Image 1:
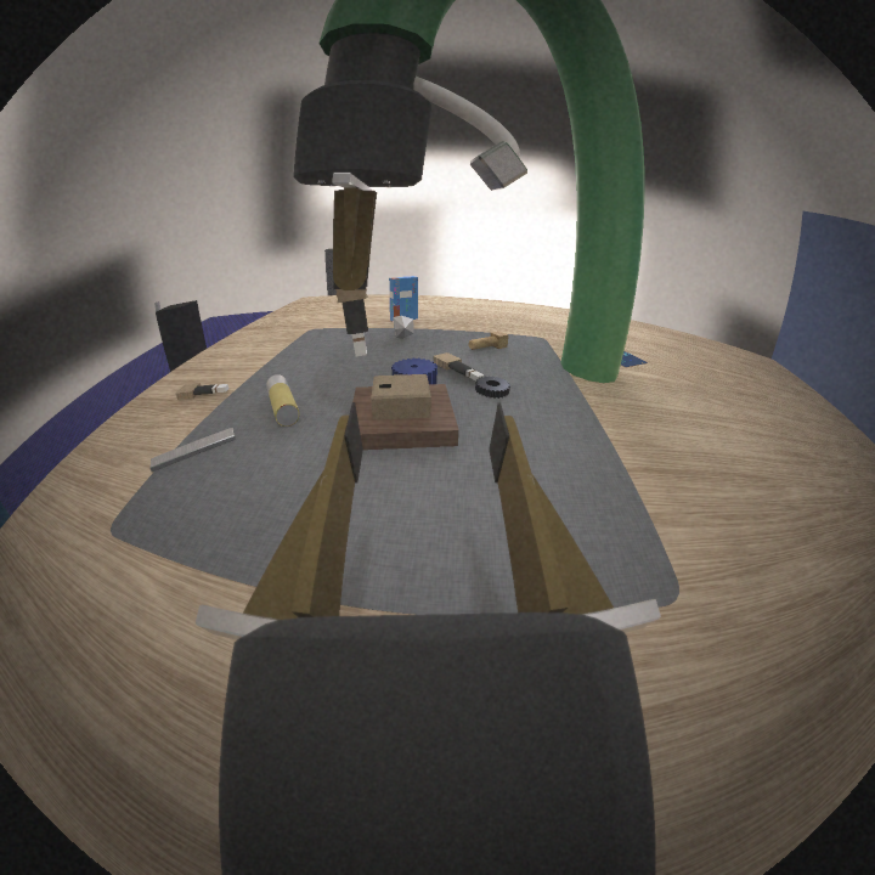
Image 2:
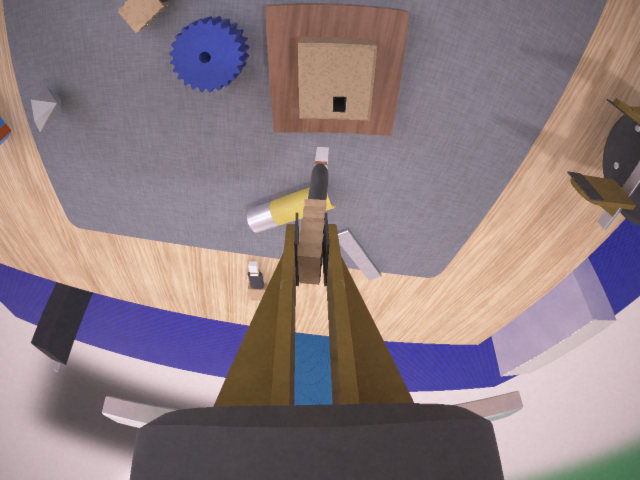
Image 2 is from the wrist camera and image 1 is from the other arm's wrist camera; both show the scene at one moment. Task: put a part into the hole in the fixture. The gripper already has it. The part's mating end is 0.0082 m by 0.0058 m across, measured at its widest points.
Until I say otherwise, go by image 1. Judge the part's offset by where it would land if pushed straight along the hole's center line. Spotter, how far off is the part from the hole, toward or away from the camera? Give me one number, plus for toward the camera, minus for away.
-9.7 mm
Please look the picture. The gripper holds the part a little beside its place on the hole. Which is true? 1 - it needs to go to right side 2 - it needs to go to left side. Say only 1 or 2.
1
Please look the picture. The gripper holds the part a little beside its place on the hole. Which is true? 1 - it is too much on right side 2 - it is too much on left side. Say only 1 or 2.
2
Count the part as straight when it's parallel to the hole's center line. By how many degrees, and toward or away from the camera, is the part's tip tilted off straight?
3.6 degrees, toward the camera.
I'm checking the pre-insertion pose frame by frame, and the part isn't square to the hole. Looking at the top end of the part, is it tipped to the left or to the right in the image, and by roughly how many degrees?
To the left, about 5.3°
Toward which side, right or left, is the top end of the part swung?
left
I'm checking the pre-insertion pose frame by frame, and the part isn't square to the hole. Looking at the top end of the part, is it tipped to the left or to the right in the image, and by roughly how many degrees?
To the left, about 5.3°
